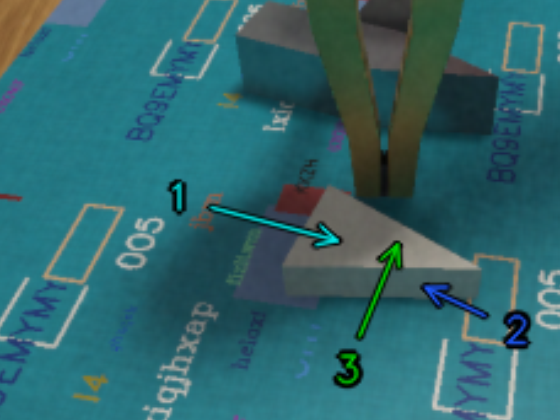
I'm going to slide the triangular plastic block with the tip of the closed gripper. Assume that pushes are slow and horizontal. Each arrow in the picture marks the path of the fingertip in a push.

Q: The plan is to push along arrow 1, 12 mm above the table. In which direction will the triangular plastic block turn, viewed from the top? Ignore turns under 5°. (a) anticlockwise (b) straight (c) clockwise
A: b
